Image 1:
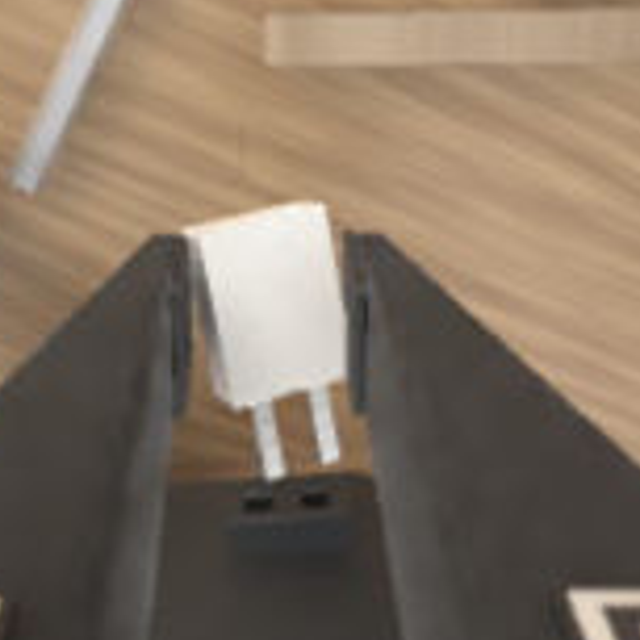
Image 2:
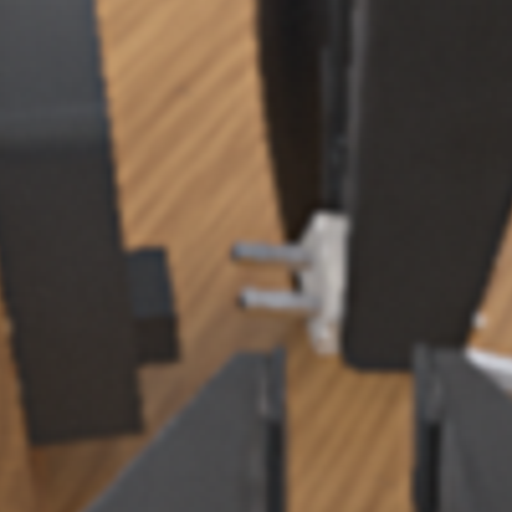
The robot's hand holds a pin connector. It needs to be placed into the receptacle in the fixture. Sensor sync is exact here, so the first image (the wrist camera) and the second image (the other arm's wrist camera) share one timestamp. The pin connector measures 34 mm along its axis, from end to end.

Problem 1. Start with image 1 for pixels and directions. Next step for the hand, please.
Tilt the pin connector's back end 6 deg right and 17 deg toward the camera, pivoting on its leading end. Twist it 21 deg clockwise, as seen from its back end. Move the pin connector 2 mm left and 5 mm away from the camera. Then guide it straight in.

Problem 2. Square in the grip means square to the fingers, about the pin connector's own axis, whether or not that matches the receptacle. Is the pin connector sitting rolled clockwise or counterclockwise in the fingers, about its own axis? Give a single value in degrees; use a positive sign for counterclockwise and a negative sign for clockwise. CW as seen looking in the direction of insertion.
+18
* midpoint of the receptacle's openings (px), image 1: [287, 499]
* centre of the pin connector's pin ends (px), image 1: [301, 466]
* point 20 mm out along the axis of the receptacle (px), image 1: [276, 378]
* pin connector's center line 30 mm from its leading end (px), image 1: [258, 250]
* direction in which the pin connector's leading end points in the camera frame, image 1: [0.19, 0.97, 0.18]
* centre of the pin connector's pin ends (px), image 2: [237, 277]
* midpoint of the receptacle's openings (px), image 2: [175, 302]
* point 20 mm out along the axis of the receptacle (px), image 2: [316, 287]
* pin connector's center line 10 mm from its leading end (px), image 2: [305, 282]
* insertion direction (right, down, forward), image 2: [-0.99, 0.11, -0.12]
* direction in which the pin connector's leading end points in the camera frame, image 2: [-0.92, -0.03, -0.39]
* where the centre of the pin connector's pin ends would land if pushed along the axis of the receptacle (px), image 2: [174, 284]
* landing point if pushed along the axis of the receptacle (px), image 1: [305, 519]

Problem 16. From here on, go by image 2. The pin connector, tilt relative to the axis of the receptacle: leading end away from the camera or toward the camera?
toward

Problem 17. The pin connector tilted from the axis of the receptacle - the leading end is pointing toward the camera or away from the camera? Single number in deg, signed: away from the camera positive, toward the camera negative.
-15
